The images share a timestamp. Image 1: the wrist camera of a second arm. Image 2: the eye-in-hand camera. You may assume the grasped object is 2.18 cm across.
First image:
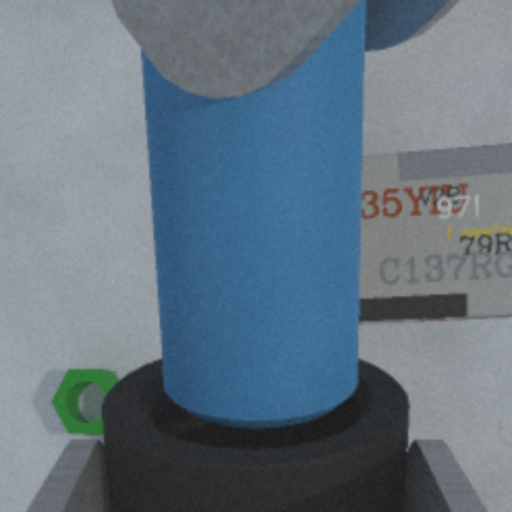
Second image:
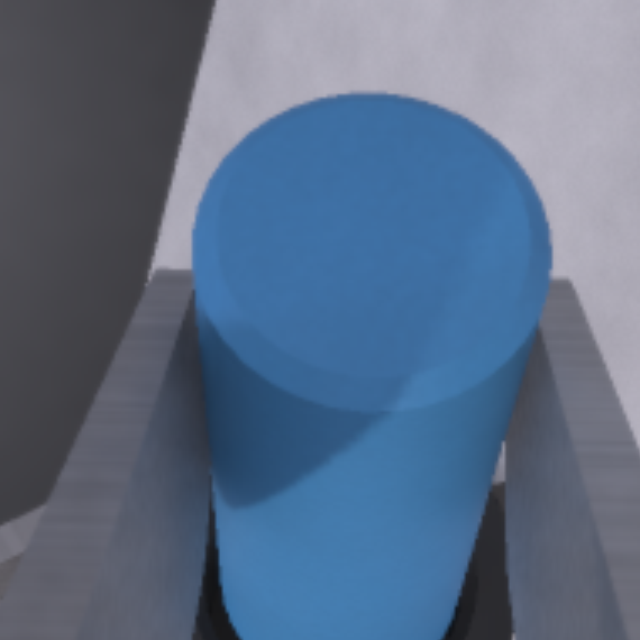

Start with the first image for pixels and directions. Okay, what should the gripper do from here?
It's lined up and straight, so push it straight in.
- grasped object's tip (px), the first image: (261, 392)
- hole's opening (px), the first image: (255, 397)
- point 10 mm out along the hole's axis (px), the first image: (253, 312)
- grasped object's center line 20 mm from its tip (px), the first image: (256, 215)
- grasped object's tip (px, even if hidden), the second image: (340, 579)
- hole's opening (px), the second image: (334, 576)
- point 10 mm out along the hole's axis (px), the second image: (337, 541)
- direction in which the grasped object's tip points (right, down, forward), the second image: [-0.04, 0.41, 0.91]
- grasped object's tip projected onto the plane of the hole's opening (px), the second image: (340, 580)
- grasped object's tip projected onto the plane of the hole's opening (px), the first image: (261, 396)
